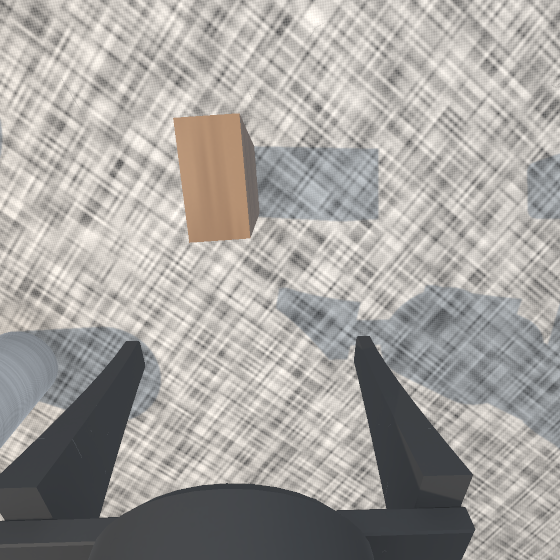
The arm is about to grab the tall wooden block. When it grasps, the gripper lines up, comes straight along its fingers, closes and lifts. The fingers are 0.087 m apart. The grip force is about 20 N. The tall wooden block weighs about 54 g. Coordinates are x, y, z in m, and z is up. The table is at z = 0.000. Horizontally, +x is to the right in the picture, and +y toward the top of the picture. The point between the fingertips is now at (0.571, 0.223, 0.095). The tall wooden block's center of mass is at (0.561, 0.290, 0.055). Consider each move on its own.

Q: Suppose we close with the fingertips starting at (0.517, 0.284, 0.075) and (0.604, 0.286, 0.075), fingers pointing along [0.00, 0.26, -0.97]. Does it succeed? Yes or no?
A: Yes

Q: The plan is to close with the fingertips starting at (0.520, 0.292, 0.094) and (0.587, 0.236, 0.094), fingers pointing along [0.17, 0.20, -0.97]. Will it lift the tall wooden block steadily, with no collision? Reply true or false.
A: false

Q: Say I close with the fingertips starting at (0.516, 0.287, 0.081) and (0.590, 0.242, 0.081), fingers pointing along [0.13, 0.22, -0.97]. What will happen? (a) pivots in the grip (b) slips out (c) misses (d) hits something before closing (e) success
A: b

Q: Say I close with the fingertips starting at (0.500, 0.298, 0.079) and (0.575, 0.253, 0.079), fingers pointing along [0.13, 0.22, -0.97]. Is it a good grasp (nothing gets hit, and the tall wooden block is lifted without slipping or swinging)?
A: No

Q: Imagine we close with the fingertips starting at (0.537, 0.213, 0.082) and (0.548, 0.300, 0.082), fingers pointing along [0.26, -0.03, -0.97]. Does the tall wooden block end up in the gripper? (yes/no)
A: no

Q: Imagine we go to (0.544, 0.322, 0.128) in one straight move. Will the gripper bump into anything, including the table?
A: No.

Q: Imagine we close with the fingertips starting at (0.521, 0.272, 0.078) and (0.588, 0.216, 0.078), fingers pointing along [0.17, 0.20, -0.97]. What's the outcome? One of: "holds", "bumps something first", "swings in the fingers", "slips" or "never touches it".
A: never touches it

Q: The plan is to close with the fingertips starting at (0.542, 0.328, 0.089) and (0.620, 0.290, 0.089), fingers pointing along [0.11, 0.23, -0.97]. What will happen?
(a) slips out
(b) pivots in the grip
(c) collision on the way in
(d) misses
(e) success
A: e

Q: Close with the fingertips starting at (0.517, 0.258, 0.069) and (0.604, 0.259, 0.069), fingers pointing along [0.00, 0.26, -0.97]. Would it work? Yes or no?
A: No

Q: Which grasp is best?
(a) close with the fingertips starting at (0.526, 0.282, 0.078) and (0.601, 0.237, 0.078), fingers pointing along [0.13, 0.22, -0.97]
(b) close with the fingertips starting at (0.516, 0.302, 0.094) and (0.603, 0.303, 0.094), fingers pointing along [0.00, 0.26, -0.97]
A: (b)

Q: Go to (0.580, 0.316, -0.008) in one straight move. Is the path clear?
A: No

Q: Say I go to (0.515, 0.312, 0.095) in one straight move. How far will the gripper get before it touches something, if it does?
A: About 0.082 m
